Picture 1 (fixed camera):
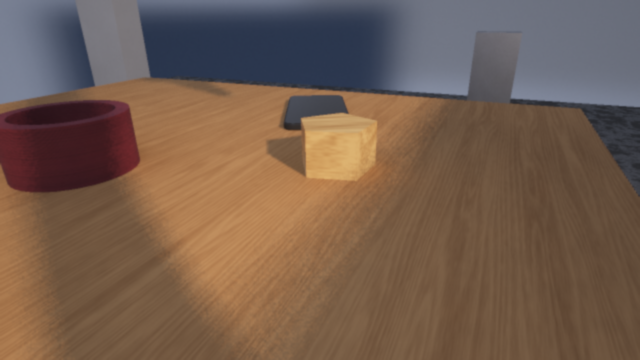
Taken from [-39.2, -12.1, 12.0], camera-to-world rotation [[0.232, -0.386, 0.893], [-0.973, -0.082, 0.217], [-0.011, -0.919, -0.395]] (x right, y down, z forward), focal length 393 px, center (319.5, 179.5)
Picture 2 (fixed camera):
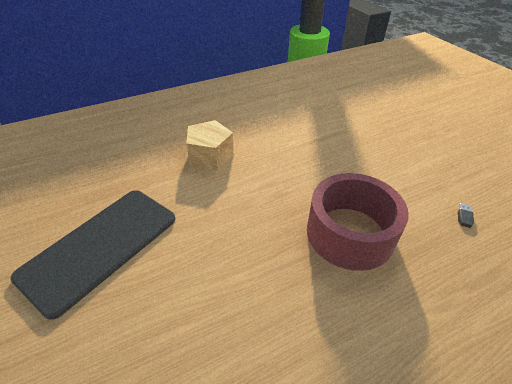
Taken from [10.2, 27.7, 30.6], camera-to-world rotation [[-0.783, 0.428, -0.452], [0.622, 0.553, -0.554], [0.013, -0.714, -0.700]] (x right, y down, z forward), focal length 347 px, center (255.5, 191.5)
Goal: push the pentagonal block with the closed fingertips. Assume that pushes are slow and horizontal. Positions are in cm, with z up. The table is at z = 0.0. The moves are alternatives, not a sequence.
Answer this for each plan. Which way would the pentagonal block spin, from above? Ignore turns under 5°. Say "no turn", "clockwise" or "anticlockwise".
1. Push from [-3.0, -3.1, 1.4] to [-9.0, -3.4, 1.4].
anticlockwise
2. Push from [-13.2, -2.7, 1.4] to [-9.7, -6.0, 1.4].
anticlockwise
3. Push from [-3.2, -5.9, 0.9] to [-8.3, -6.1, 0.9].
no turn
